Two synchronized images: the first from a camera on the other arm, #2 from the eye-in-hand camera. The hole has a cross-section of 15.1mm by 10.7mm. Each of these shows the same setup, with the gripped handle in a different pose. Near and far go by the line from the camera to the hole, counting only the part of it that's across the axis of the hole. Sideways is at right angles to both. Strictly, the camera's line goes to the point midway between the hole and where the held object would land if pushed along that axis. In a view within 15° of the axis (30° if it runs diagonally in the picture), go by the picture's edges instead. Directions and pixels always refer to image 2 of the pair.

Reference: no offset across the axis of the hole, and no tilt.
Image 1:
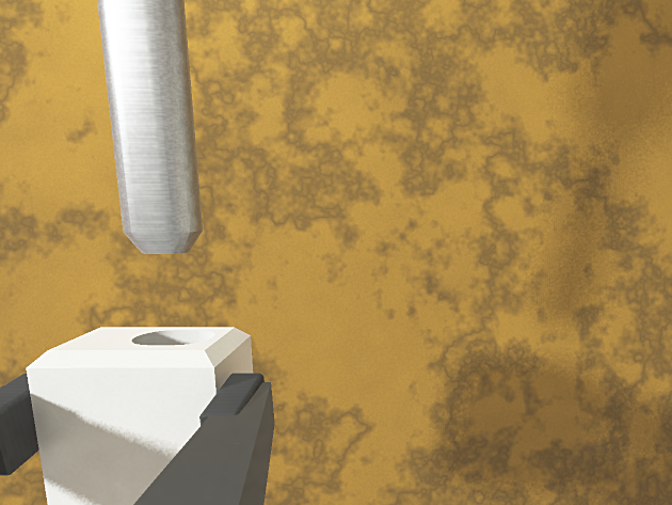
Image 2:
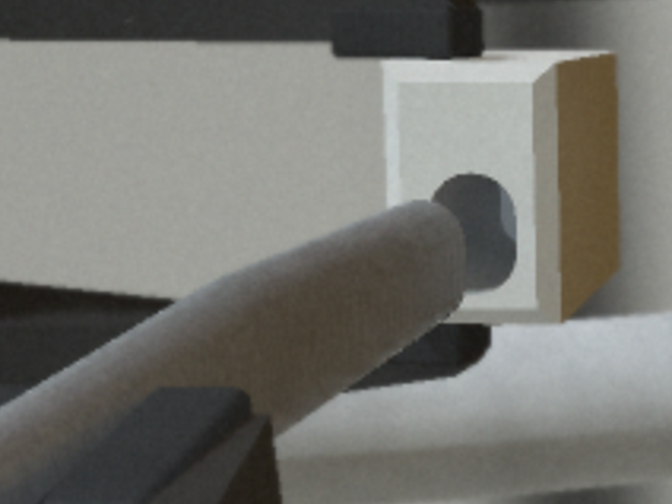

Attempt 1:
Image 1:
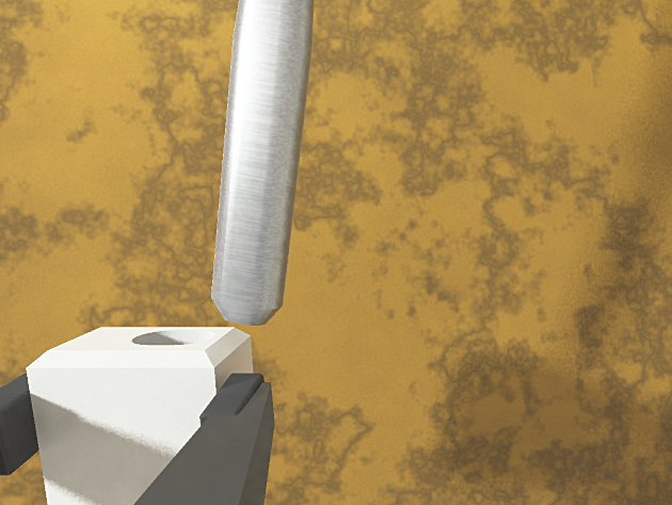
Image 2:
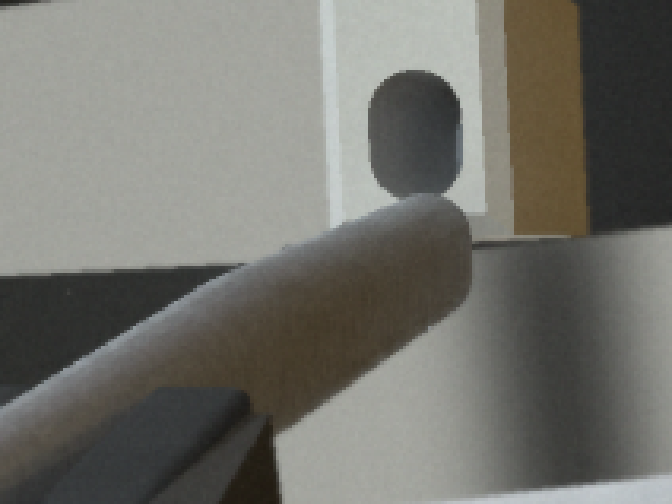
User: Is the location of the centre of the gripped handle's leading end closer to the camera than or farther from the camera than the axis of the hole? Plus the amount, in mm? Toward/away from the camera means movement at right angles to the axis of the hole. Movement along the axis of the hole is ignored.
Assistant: Closer, 5.0 mm
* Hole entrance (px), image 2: (415, 135)
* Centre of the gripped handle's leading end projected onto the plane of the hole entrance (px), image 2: (447, 249)
